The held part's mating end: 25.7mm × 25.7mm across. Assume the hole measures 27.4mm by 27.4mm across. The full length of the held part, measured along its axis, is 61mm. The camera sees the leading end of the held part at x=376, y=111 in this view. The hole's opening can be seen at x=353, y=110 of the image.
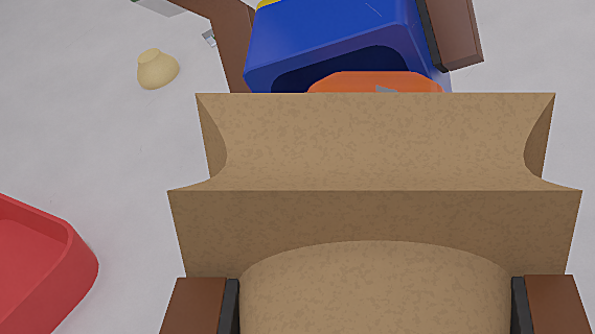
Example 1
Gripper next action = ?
Roll the held part 21.1° anticlockwise, as seen from its rear end. Shift the held part 4.4 mm to the left and 2.0 mm further from the camera. Then slide it straight in.
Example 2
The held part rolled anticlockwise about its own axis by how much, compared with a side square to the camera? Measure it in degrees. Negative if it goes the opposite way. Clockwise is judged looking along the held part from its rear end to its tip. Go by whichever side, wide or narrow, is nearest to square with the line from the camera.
0.4
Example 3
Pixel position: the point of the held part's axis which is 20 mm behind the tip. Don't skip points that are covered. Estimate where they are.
x=375, y=185
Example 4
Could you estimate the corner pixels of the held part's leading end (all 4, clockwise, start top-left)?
x=323, y=71, x=428, y=71, x=424, y=147, x=327, y=147
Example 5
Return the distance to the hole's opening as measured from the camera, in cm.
16.1 cm
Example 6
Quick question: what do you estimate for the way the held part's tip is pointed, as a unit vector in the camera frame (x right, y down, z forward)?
[0.00, -0.60, 0.80]
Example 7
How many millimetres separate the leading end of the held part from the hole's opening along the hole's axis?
2.5 mm
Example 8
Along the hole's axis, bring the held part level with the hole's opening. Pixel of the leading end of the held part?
x=376, y=102
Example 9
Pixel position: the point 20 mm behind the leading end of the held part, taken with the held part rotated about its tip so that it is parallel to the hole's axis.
x=376, y=185
